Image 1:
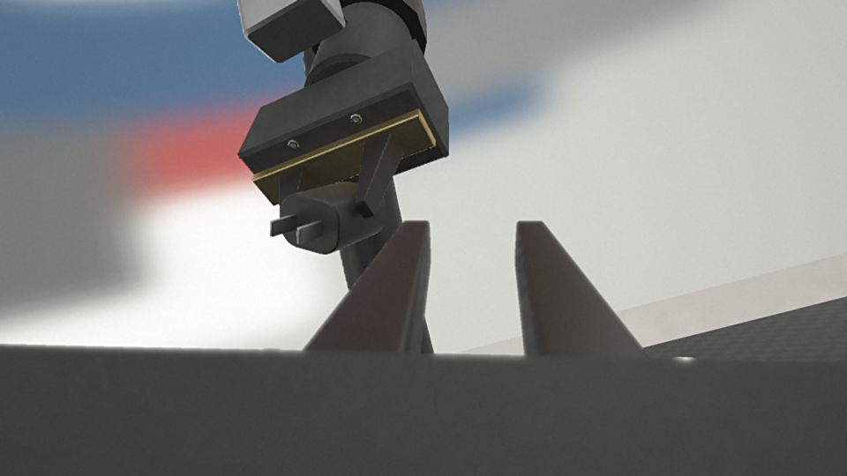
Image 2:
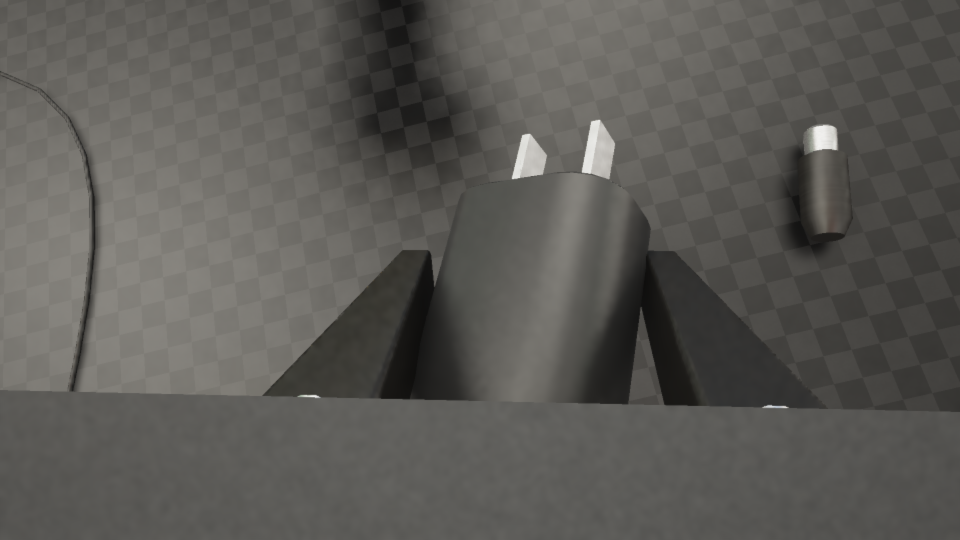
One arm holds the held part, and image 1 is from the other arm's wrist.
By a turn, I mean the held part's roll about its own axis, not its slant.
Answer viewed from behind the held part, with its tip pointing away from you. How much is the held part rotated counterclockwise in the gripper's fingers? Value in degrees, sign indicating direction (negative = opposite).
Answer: 28
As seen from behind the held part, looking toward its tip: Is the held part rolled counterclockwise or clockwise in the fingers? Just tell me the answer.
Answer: counterclockwise
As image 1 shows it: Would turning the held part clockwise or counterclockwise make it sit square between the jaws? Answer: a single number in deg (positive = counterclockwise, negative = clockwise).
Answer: 28
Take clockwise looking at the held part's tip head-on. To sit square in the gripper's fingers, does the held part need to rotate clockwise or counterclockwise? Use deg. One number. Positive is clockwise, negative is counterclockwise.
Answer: -28
